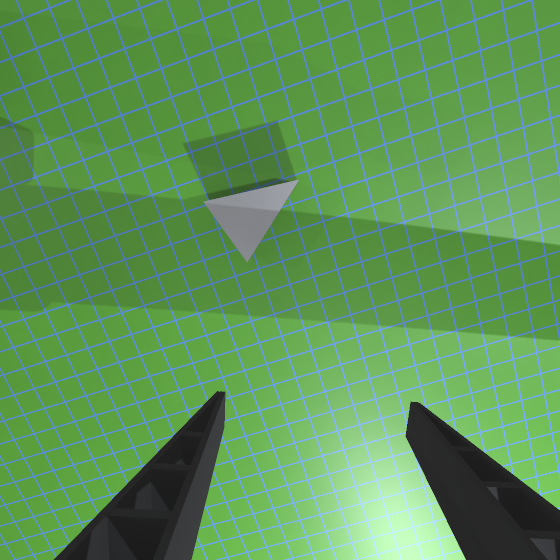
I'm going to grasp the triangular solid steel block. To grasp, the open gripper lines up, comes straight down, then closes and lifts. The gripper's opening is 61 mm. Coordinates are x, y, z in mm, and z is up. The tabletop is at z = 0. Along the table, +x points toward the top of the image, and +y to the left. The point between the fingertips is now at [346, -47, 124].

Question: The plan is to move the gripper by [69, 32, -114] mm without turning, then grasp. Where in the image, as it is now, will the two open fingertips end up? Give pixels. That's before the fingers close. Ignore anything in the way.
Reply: [202, 205] and [298, 211]

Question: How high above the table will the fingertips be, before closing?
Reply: 9 mm

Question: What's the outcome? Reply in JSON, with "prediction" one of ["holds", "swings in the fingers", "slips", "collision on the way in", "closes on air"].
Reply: {"prediction": "holds"}
